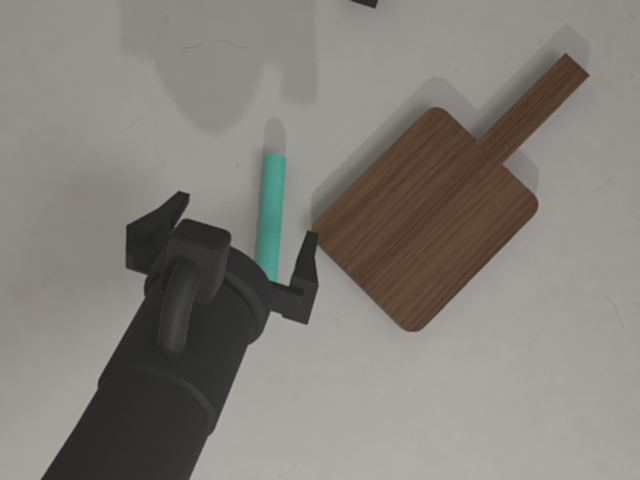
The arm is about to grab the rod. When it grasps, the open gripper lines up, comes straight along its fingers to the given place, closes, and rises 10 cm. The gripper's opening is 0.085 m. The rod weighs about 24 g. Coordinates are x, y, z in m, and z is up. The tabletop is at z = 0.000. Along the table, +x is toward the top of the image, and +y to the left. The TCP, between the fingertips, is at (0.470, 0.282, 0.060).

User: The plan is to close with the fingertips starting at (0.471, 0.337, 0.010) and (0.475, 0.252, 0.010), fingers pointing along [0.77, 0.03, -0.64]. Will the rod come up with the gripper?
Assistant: Yes
